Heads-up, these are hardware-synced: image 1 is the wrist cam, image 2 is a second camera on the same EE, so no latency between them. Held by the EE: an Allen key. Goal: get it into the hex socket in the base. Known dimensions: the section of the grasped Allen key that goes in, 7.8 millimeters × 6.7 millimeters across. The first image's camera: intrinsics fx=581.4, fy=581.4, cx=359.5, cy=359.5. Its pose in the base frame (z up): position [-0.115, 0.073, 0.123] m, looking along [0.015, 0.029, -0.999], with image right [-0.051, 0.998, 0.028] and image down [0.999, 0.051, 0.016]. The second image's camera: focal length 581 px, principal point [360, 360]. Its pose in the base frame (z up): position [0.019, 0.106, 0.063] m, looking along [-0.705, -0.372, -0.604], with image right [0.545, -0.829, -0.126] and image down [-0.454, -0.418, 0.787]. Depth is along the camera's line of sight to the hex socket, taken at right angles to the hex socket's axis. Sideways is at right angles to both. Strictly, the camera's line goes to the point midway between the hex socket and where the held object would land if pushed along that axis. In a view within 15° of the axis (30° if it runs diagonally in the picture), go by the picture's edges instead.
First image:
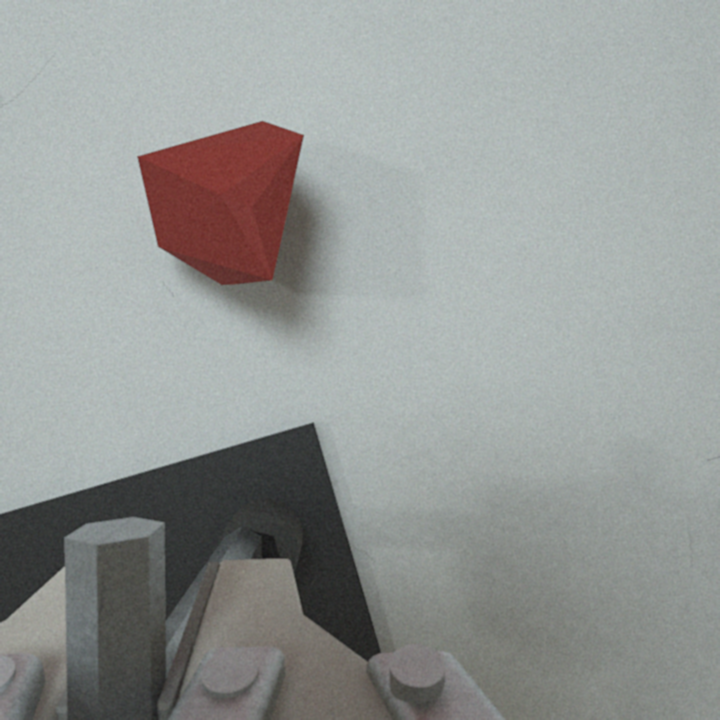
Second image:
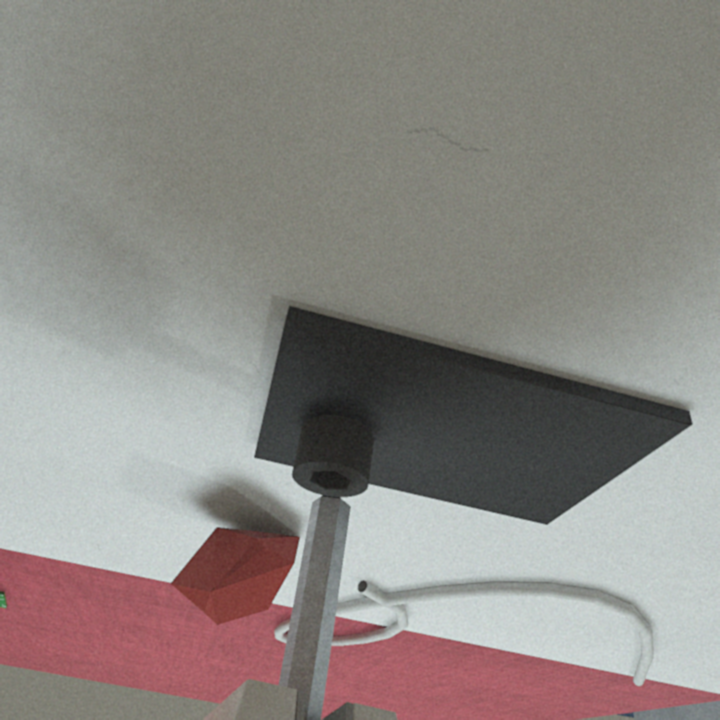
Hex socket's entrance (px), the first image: [258, 552]
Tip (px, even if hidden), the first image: [243, 546]
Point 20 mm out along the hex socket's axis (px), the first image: [238, 598]
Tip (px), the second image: [331, 502]
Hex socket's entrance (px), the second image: [330, 480]
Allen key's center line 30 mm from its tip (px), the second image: [304, 671]
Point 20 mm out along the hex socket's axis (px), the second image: [312, 584]
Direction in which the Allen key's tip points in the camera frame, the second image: [0.12, -0.80, 0.59]
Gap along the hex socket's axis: 3 mm
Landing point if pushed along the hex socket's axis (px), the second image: [334, 487]
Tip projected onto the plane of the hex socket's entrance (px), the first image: [246, 541]
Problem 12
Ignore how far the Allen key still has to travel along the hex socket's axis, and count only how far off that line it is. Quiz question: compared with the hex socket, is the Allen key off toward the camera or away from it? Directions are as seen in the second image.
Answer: Away from it
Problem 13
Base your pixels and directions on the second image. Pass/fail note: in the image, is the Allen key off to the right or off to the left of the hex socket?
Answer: Off to the right
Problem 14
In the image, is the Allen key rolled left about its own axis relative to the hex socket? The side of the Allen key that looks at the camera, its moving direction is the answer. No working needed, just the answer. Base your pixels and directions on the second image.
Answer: No
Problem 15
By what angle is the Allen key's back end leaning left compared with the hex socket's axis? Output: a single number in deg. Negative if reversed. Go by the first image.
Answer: 1
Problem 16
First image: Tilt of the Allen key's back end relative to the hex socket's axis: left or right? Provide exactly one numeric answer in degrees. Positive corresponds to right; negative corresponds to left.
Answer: -1
